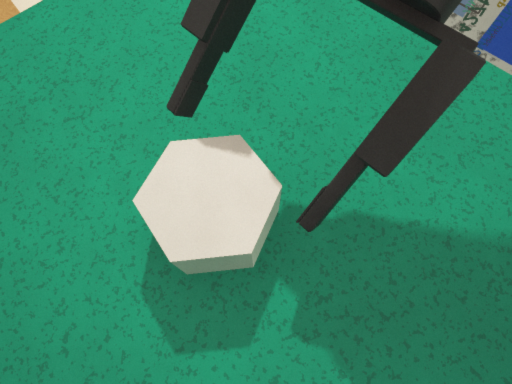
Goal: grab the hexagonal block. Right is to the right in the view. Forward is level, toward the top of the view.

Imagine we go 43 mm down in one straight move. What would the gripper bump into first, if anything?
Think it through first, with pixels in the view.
Path of the gripper's tip: (237, 164) to (241, 191)
Height above the table: 43 mm to -1 mm
After 37 mm, a finger hits the table at (299, 233).
Answer: The table
